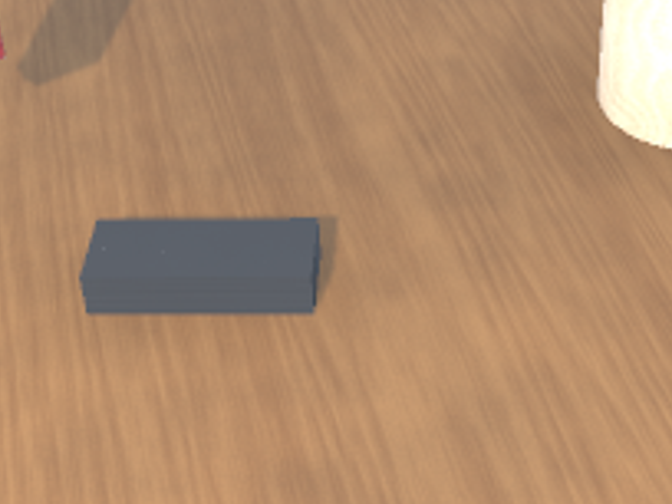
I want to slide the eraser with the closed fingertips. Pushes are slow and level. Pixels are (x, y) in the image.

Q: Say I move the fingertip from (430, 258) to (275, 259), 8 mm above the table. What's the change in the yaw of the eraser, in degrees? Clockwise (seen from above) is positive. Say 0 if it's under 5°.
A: 0

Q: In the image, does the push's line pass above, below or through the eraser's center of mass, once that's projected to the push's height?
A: Through it

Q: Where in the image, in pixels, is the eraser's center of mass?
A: (204, 265)
